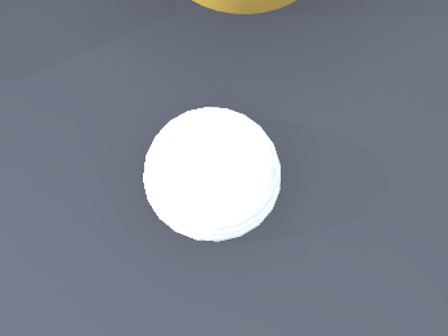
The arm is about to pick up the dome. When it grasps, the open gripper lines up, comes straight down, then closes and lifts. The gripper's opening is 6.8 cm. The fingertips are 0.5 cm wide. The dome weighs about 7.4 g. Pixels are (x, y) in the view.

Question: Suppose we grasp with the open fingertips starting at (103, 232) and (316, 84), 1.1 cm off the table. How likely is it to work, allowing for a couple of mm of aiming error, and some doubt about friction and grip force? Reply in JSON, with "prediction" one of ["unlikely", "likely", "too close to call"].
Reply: {"prediction": "too close to call"}
